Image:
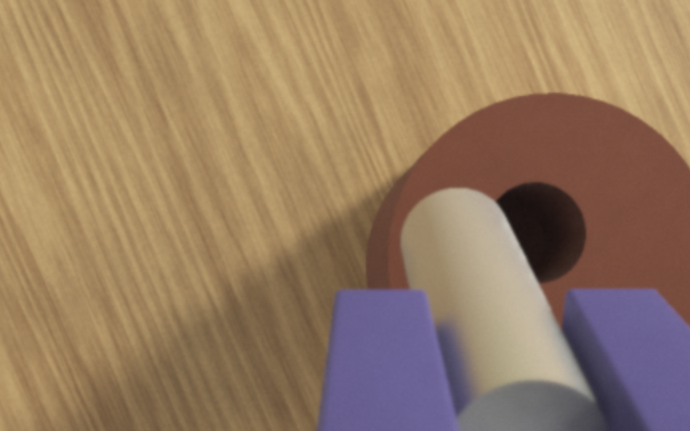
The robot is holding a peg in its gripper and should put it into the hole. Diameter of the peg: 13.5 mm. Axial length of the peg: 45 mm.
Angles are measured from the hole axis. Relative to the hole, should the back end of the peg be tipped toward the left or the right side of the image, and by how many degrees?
Toward the right side, 2 degrees
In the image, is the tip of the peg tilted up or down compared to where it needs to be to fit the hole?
up
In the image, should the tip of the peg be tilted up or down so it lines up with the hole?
down
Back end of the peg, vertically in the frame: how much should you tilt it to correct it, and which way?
26°, up
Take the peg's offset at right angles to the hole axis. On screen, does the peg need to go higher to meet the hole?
Yes
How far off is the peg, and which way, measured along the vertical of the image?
1.6 mm toward the bottom
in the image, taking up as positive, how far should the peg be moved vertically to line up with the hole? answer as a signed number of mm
+1.6 mm
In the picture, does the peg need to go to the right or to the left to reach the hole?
It needs to go to the right.
